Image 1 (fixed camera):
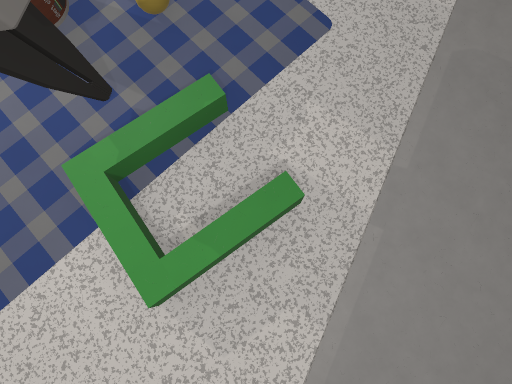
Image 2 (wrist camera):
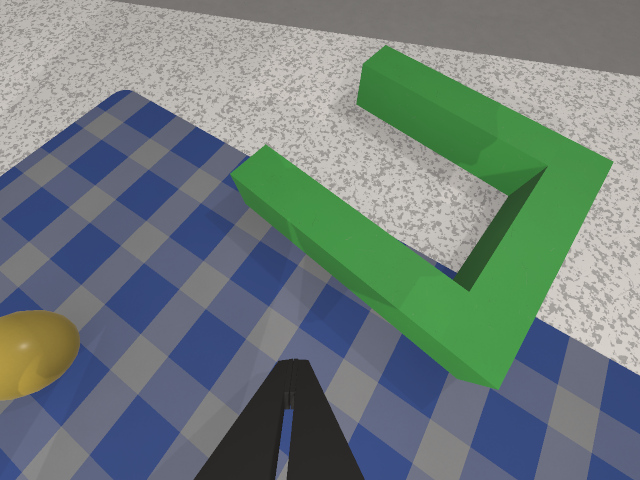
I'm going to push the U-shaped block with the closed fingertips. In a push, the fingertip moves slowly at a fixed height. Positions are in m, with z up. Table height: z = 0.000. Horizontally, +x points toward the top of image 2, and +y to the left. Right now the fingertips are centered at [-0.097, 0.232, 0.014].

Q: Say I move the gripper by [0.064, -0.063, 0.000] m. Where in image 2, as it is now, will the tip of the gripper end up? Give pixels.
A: [420, 228]

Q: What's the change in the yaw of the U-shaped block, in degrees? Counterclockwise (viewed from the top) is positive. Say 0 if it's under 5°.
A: 0

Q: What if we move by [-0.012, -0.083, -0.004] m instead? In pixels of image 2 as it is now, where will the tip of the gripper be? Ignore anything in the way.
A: [489, 395]

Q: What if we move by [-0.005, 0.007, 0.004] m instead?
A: [274, 381]
